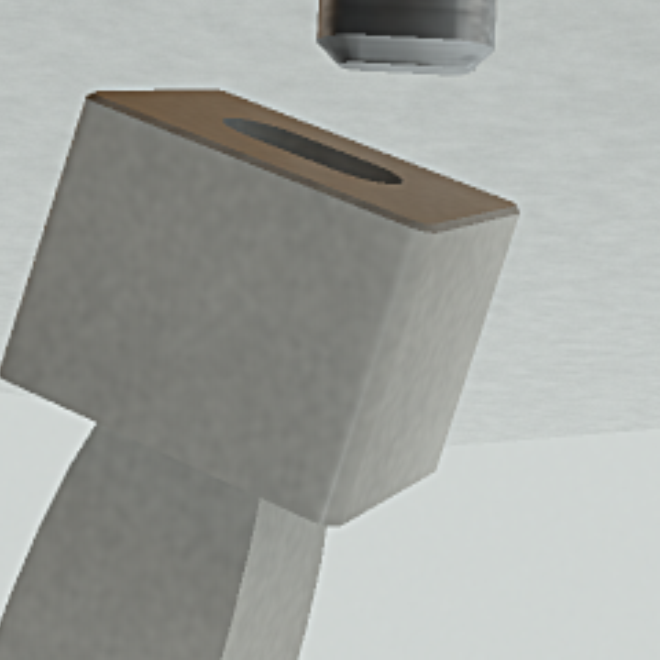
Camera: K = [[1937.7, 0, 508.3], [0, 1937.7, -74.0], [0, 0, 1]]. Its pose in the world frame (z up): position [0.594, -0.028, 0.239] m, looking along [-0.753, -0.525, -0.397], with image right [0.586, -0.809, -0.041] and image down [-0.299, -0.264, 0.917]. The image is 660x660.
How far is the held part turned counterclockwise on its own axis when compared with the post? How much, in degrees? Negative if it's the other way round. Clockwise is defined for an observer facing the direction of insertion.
+19

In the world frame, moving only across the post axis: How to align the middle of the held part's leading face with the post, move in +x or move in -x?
+x

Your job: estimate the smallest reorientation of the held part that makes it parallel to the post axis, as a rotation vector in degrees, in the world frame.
[3, 22, 2]

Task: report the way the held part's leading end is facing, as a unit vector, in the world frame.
[0.49, 0.02, -0.87]

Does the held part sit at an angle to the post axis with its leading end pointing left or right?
right

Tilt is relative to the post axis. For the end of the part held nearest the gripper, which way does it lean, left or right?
left

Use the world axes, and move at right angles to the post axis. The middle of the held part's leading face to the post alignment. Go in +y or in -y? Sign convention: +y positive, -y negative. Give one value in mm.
-3.8

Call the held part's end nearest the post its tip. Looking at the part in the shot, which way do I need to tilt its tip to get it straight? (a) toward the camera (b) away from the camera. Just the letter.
b

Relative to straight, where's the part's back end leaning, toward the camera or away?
It's leaning away from the camera.

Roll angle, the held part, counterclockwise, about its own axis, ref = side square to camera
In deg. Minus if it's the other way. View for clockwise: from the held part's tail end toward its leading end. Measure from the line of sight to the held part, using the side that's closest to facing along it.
+22

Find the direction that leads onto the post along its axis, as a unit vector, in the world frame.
[0.12, 0.09, -0.99]

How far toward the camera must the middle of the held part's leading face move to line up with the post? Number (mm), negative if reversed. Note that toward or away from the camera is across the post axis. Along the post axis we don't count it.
-0.3
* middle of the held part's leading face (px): (312, 150)
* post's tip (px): (404, 68)
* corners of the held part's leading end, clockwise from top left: (79, 89), (216, 86), (527, 206), (431, 228)
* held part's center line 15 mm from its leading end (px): (219, 437)
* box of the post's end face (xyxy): [338, 62, 469, 75]
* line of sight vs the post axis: 80°
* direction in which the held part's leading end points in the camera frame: [0.31, -0.95, -0.03]
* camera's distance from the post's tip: 9.7 cm
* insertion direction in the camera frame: [0.04, -0.97, 0.26]
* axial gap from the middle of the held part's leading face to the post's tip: 4.4 mm
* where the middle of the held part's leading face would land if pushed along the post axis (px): (318, 63)
